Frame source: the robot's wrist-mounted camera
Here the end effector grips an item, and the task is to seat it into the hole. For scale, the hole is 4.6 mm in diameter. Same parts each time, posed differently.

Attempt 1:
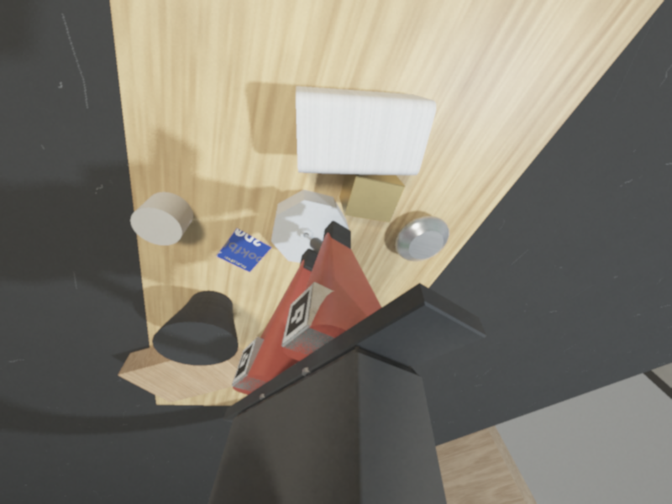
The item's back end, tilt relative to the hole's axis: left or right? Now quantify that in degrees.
22° right
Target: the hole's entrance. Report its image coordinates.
(306, 235)
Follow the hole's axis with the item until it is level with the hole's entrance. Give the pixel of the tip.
(304, 233)

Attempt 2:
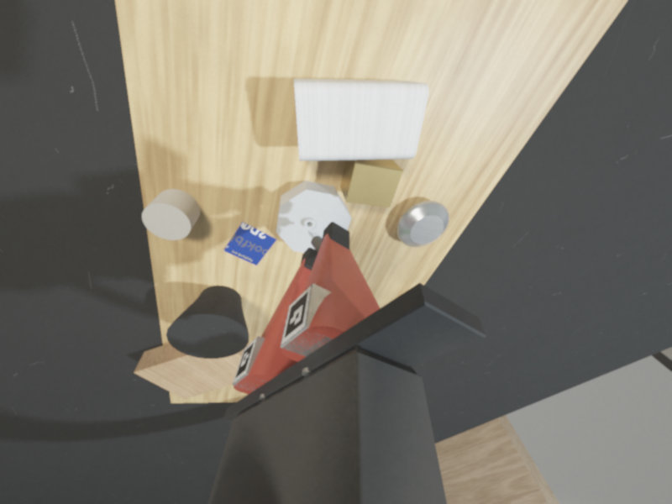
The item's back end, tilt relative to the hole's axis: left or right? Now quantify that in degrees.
16° right
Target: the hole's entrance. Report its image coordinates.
(309, 224)
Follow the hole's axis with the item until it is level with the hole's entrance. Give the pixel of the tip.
(307, 224)

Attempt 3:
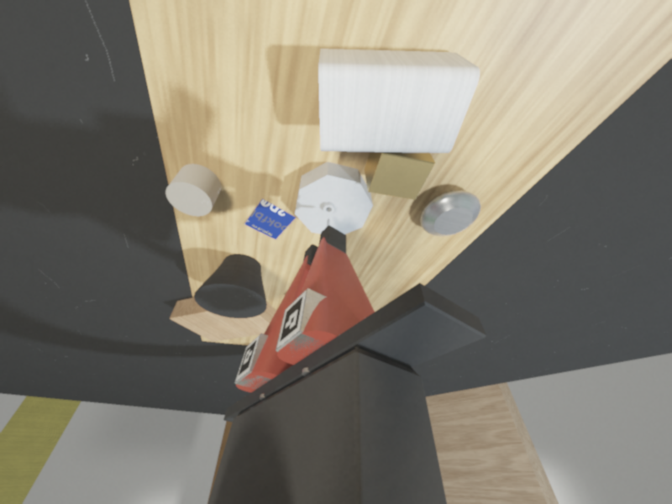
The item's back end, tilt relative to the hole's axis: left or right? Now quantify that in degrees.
4° left
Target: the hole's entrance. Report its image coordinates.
(328, 209)
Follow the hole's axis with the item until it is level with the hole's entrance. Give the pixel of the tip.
(328, 209)

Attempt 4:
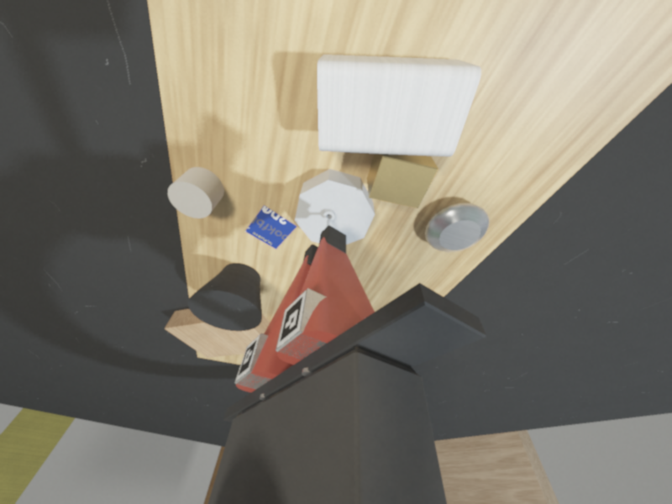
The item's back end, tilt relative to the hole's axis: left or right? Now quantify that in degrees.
0°
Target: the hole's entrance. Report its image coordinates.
(329, 216)
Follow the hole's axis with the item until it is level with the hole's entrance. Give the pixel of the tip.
(329, 216)

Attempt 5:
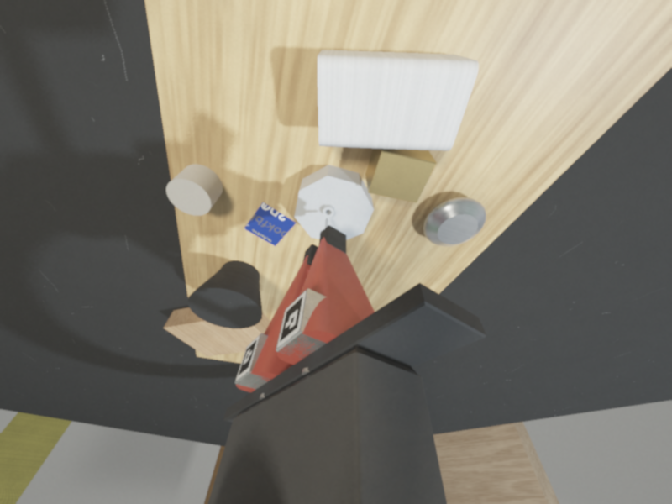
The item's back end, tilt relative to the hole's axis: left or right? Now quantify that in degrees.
2° right
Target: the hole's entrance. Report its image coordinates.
(328, 212)
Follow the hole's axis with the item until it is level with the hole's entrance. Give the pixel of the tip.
(327, 213)

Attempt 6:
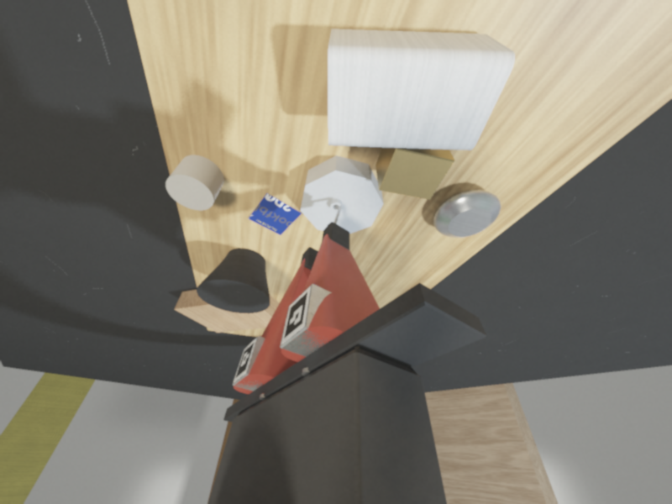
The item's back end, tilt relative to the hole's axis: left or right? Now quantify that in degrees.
14° left
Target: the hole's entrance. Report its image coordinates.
(336, 207)
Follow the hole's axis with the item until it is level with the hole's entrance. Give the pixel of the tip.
(341, 201)
